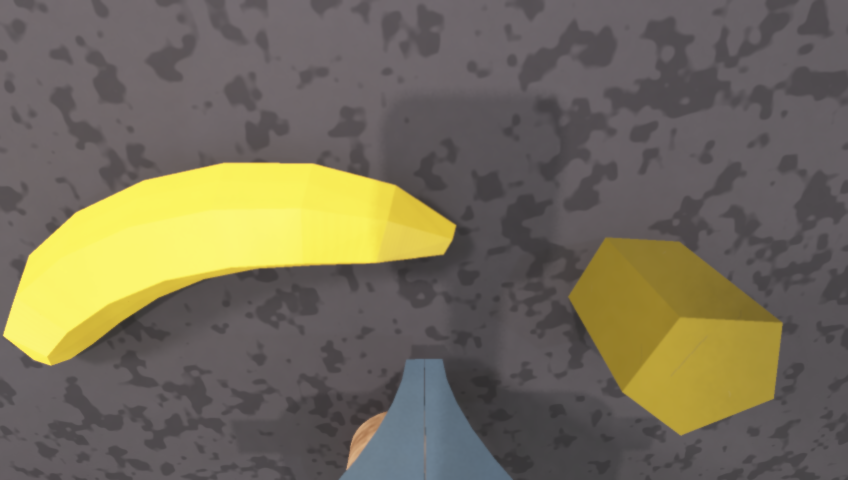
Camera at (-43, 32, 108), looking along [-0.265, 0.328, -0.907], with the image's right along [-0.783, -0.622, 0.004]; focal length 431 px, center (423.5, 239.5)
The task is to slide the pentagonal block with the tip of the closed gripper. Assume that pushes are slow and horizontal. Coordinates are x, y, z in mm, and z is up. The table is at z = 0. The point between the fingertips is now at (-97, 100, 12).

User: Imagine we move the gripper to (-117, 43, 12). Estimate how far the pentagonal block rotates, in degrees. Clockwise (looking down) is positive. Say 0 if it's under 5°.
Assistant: 35

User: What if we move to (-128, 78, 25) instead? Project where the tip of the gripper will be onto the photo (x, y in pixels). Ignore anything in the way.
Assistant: (570, 412)

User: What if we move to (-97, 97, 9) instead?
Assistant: (432, 358)
